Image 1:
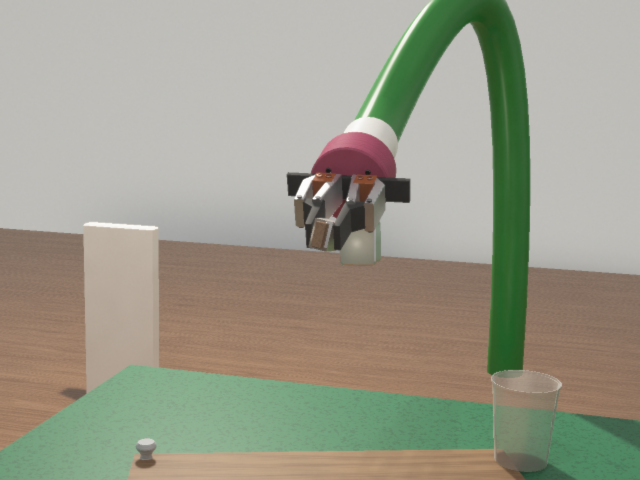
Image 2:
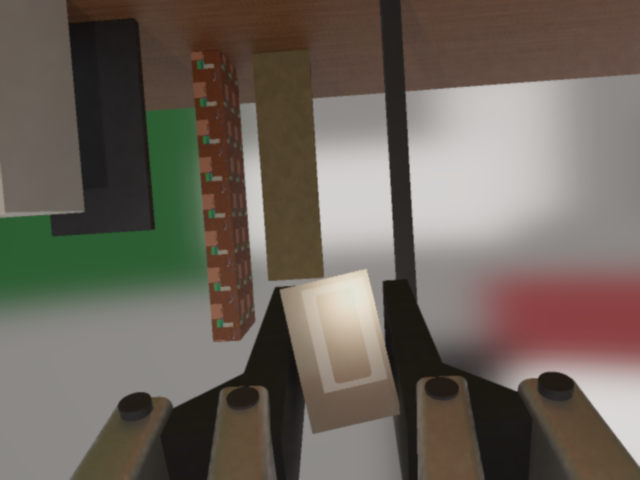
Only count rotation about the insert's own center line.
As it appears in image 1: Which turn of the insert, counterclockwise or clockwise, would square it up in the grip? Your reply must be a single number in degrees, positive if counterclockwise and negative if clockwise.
+10
